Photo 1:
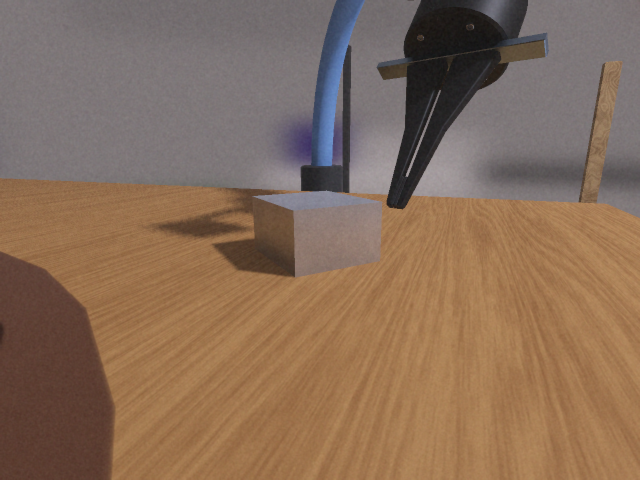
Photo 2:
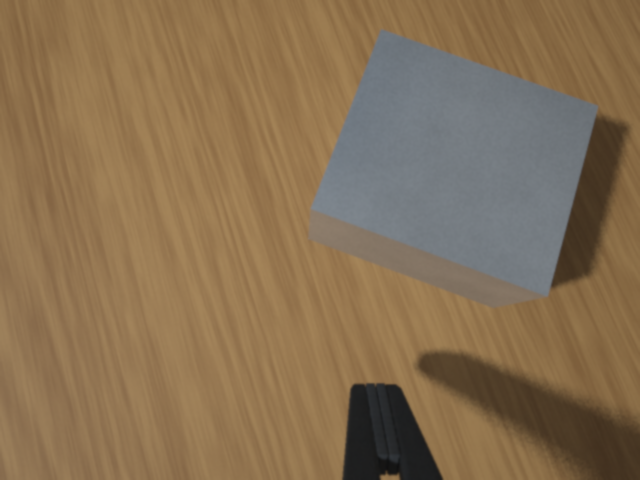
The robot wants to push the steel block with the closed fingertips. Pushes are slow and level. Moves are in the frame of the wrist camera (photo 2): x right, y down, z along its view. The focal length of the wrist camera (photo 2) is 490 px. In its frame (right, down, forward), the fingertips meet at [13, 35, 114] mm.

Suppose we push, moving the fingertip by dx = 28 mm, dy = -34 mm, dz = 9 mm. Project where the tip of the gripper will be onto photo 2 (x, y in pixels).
[483, 243]

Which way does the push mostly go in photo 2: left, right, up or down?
up

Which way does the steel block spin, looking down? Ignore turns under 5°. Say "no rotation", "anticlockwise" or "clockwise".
anticlockwise
